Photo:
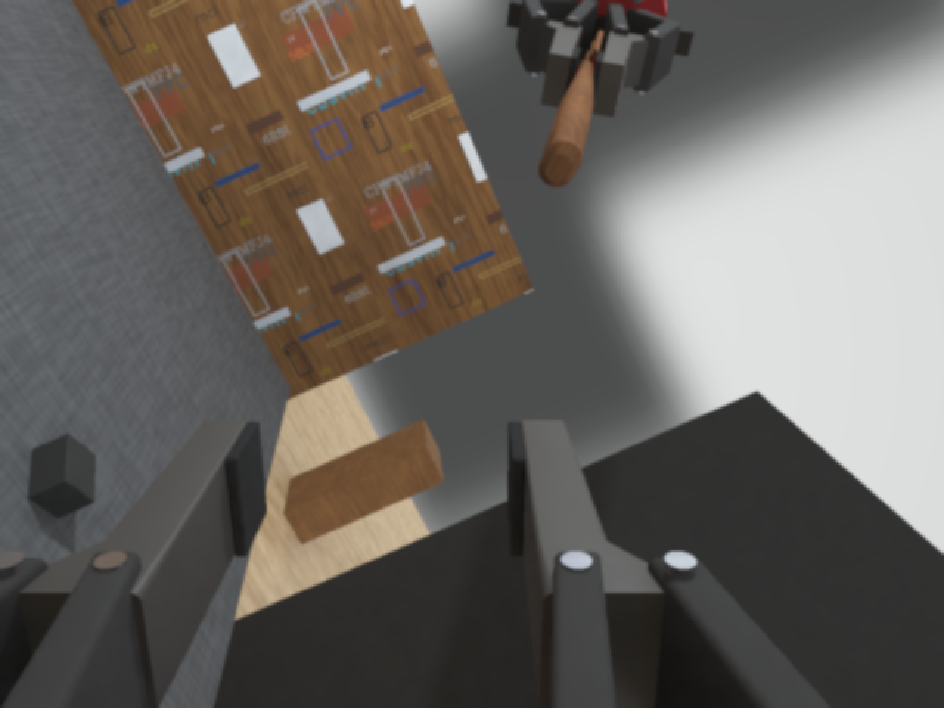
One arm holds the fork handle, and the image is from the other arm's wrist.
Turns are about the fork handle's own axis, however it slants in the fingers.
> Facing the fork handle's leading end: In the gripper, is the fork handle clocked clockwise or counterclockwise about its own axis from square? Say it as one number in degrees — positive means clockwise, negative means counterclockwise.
20
